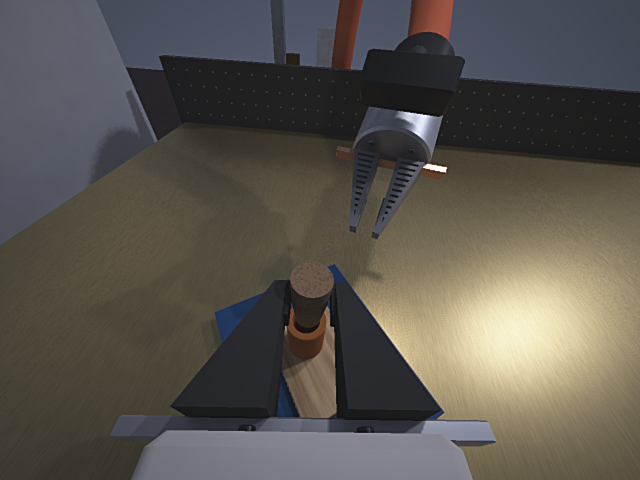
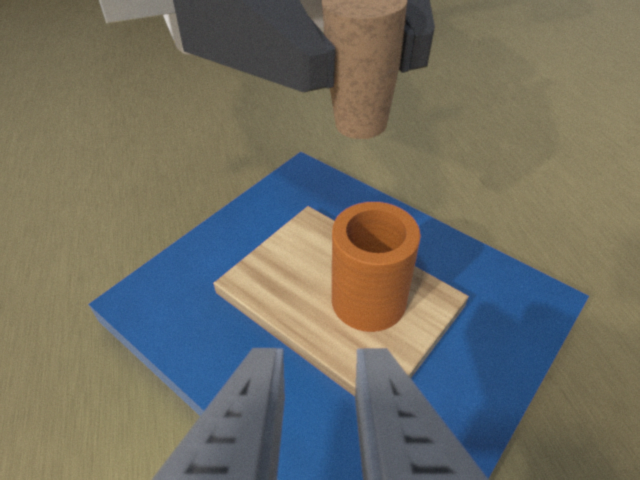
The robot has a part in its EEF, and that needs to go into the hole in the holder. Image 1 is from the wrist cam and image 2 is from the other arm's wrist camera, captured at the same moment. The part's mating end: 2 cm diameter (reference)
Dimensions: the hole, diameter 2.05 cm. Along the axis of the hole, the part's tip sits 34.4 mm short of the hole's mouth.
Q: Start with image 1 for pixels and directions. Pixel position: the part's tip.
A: (308, 314)
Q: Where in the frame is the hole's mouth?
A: (306, 319)
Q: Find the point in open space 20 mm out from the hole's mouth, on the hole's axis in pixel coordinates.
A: (306, 306)
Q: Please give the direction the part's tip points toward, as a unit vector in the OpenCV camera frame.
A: [-0.08, 0.70, 0.70]
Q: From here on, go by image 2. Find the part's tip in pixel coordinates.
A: (361, 123)
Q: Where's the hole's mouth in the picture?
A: (376, 230)
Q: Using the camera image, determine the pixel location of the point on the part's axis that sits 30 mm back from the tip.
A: (363, 25)
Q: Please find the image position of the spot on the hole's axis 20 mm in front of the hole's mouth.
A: (380, 185)
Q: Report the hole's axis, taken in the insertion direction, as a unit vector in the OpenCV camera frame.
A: [0.01, 0.68, 0.73]
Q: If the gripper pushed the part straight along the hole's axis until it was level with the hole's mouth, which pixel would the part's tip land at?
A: (356, 206)
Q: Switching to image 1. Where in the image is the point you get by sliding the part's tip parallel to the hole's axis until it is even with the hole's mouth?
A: (307, 338)
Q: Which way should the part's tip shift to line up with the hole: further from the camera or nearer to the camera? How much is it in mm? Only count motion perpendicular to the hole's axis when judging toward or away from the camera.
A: Further, 13.6 mm
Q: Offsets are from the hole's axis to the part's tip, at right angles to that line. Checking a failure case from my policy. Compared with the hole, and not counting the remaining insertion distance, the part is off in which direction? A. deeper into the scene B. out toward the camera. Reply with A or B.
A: B
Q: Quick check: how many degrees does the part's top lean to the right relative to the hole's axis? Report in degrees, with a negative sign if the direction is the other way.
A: +2.0
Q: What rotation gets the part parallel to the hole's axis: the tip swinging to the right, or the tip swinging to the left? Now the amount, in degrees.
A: Right, 2.0°
